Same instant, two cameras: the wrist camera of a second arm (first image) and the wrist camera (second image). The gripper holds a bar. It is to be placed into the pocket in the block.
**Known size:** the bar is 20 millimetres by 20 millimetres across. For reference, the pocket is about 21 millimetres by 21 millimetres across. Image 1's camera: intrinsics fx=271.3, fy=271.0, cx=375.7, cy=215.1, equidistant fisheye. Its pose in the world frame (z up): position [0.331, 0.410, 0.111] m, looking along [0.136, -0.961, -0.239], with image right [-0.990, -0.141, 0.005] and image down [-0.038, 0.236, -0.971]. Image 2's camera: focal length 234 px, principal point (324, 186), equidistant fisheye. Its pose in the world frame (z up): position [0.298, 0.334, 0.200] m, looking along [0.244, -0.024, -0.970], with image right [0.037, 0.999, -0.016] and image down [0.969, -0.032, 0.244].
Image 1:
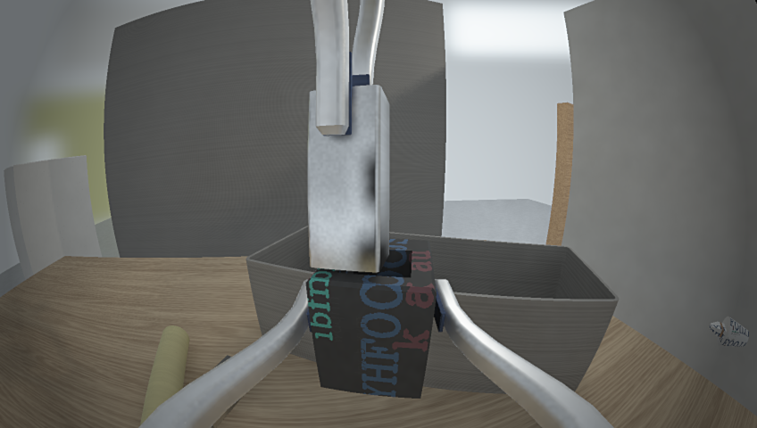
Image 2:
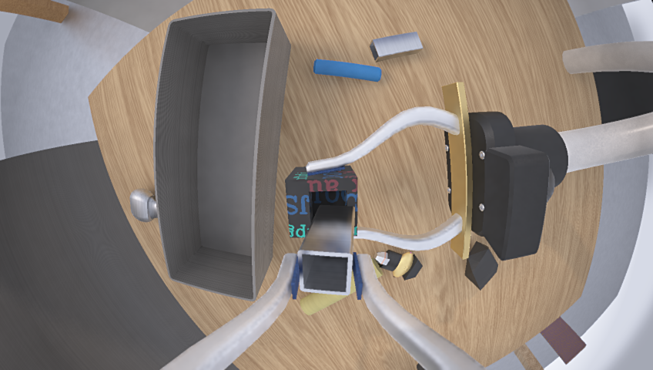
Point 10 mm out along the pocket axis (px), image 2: (328, 215)
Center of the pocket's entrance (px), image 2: (328, 209)

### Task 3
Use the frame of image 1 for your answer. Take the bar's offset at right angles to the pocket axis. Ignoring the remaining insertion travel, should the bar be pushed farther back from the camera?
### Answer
Yes.
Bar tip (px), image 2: (336, 222)
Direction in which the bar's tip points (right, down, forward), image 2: [0.14, -0.26, 0.95]
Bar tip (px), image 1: (352, 260)
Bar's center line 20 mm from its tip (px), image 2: (332, 239)
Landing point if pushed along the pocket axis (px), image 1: (352, 264)
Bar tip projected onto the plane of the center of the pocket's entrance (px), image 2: (336, 221)

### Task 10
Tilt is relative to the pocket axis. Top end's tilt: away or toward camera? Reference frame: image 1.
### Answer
away

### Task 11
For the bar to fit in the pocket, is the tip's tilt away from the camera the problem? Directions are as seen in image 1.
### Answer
No
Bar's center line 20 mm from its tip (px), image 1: (351, 193)
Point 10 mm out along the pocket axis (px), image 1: (378, 230)

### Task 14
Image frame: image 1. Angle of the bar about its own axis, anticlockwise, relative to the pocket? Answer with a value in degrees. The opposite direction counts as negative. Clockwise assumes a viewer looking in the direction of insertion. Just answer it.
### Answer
-2
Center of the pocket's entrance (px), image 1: (378, 260)

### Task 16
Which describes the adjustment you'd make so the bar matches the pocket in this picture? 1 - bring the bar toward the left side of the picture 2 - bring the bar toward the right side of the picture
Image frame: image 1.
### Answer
2

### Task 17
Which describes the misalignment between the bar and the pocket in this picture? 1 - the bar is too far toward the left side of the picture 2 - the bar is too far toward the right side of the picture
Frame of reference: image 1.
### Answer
1
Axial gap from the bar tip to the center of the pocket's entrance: 2 mm

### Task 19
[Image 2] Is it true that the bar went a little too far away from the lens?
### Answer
Yes
